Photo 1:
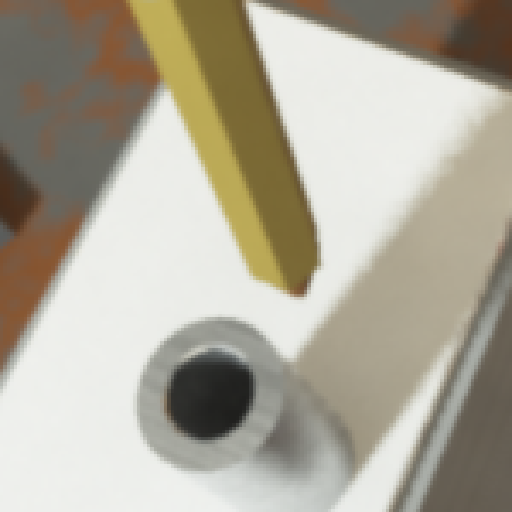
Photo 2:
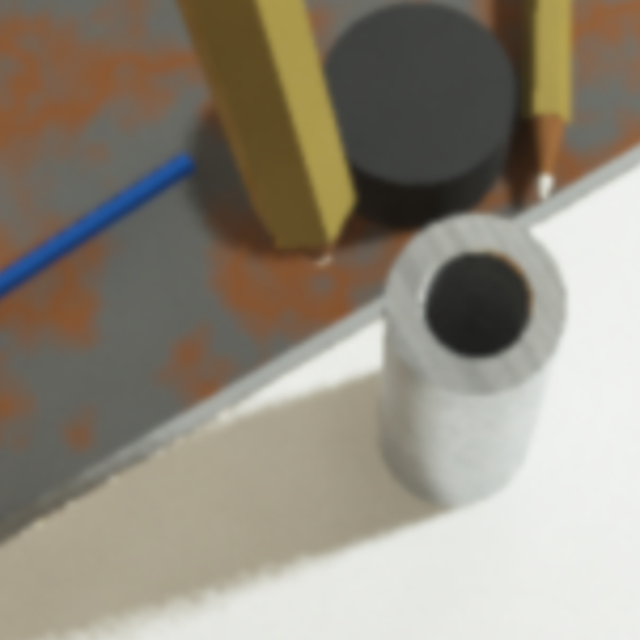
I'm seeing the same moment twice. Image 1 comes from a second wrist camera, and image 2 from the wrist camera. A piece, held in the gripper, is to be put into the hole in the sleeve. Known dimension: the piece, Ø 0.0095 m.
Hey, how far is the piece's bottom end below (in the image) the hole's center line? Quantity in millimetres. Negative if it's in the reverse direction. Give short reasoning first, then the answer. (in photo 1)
Leading end at (302, 297), hole at (209, 393)
Gap along the axis ≈ 10.4 mm
Pushed straight in, it lands at (319, 320)
Its miss has a component of 71.2 px up in the image
Scale that way ≈ 8.01 px/mm
Offset = 71.2 / 8.01 = 8.9 mm
Answer: -8.9
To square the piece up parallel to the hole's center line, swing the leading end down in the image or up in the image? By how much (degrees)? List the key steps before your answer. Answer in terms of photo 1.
Leading end at (302, 297)
50 mm back along its center line: (237, 128)
If it were straight, that would be at (192, 158)
The difference has a component of 30.2 px up in the image
At about 9.75 px/mm, that's 30.2 / 9.75 = 3.1 mm
Its back end leans asin(3.1 / 50) = 4° that way, so its leading end points down in the image
Answer: up, 4°
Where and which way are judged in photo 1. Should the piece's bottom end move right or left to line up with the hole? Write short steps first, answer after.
Leading end at (302, 297), hole at (209, 393)
Gap along the axis ≈ 10.4 mm
Pushed straight in, it lands at (319, 320)
Its miss has a component of 103.3 px right
Scale that way ≈ 7.7 px/mm
Offset = 103.3 / 7.7 = 13.4 mm
Answer: left
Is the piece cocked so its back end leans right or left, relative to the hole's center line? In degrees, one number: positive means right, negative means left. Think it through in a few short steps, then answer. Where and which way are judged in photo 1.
Leading end at (302, 297)
50 mm back along its center line: (237, 128)
If it were straight, that would be at (192, 158)
The difference has a component of 41.6 px right
At about 9.98 px/mm, that's 41.6 / 9.98 = 4.2 mm
Its back end leans asin(4.2 / 50) = 5° that way, so its leading end points left
Answer: 5
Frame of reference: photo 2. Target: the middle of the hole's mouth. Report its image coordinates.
(477, 302)
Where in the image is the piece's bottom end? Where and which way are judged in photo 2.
(322, 260)
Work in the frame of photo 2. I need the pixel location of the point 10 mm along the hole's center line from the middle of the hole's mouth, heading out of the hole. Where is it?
(482, 270)
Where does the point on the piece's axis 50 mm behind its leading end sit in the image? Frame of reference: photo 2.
(254, 48)
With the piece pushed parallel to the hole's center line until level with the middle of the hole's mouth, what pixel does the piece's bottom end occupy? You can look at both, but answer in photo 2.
(322, 294)
